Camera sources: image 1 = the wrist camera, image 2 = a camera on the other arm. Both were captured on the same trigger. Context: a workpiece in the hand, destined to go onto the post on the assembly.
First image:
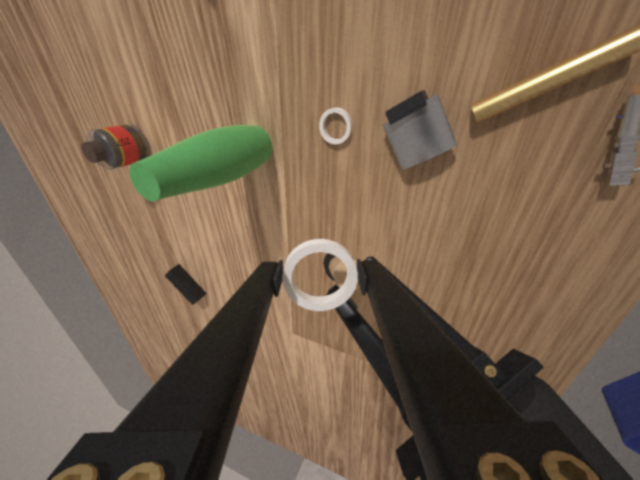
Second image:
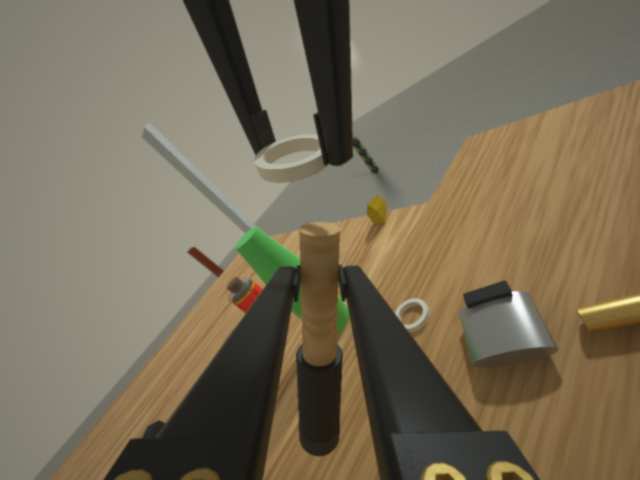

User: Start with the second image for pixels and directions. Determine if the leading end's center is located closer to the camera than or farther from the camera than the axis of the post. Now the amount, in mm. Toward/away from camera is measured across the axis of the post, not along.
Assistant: Farther, 12 mm

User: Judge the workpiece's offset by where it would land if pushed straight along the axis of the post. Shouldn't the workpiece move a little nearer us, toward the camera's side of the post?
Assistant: Yes

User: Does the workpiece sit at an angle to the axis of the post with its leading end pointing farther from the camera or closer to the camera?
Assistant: Farther

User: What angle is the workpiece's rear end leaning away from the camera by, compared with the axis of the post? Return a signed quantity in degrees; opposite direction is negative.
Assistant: -17

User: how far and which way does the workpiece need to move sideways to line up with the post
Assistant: 9 mm right
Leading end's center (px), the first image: [319, 272]
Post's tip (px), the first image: [349, 274]
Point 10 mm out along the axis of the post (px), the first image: [352, 276]
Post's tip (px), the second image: [319, 228]
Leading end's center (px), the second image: [295, 163]
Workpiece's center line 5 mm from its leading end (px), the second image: [292, 151]
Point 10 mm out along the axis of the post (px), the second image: [319, 202]
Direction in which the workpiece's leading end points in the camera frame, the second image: [0.19, 0.74, 0.64]
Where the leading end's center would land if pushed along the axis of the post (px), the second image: [297, 219]
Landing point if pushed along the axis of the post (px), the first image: [319, 268]
